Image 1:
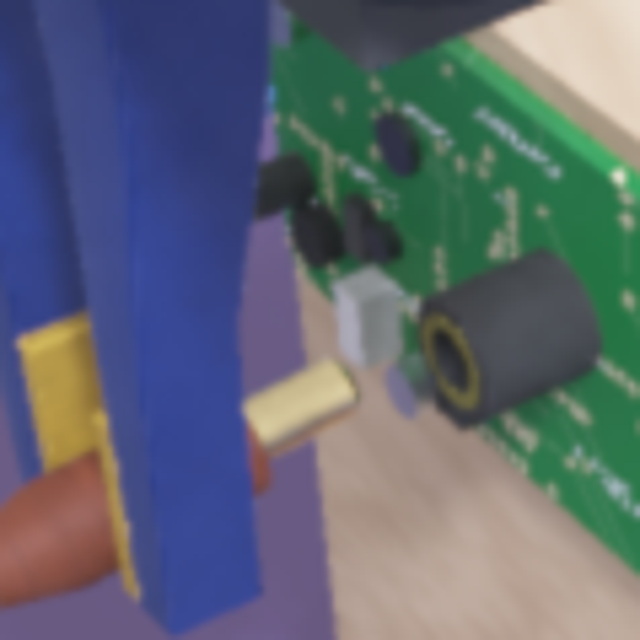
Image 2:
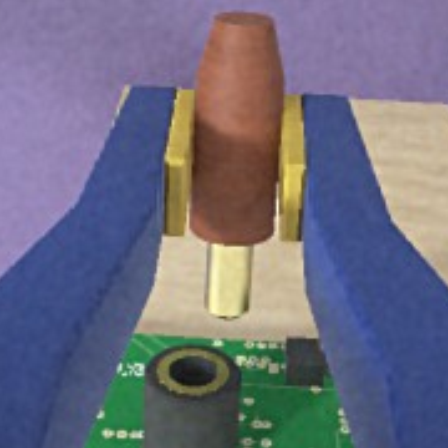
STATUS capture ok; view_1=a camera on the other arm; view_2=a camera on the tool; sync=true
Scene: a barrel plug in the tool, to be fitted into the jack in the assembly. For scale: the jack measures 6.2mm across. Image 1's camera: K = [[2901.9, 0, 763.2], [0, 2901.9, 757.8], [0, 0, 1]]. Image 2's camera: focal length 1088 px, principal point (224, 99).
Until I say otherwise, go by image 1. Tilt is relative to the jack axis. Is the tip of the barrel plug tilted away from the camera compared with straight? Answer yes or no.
no
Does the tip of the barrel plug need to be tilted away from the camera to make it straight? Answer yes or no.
yes
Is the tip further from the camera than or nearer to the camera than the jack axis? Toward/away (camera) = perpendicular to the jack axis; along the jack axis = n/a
Further
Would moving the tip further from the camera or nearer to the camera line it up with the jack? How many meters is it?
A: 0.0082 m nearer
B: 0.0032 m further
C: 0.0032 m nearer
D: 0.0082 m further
C
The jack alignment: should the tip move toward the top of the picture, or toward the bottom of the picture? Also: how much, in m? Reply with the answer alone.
Down, 0.0020 m
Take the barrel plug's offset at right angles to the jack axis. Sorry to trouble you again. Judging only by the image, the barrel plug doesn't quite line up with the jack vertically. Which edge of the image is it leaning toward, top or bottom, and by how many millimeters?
Top, 2.0 mm
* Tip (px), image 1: (347, 382)
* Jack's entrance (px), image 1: (451, 361)
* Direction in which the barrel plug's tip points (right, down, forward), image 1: [0.78, -0.49, 0.38]
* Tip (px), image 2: (226, 311)
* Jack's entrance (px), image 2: (193, 371)
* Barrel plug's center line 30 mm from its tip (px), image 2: (241, 72)
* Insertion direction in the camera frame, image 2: [-0.05, 0.92, 0.39]
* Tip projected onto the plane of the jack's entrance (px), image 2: (223, 369)
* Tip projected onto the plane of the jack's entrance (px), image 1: (428, 346)
